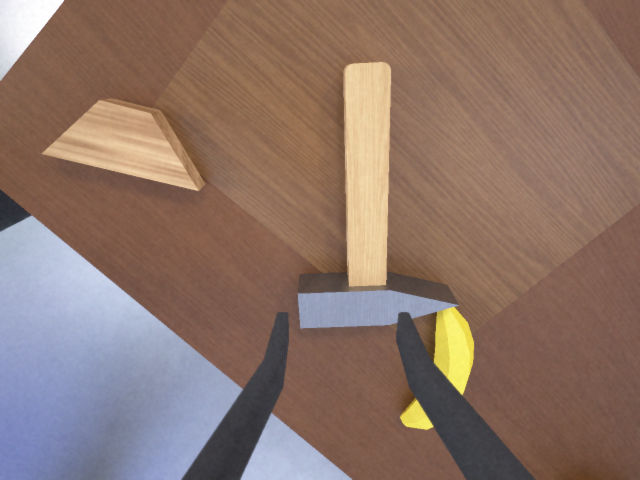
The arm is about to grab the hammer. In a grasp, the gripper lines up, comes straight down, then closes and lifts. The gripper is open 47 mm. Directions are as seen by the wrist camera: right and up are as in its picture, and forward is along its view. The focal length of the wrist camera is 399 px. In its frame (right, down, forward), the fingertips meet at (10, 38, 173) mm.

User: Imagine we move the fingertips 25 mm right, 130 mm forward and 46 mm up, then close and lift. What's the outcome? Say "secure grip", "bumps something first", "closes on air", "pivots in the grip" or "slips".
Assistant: pivots in the grip
